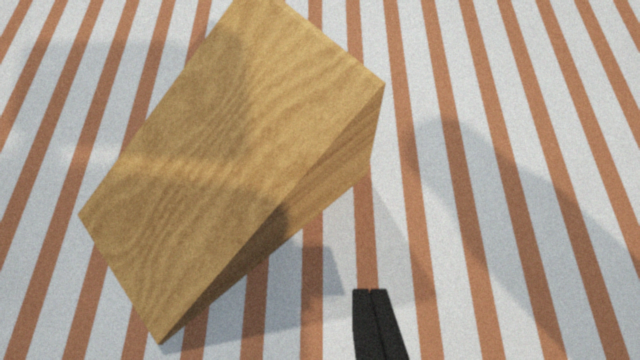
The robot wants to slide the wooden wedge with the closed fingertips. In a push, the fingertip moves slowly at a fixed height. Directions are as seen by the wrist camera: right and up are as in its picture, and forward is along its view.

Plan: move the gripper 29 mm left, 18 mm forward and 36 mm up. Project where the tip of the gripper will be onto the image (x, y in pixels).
(261, 166)

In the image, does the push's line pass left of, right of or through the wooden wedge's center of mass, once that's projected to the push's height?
Through it

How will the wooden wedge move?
It slides along with almost no turn.
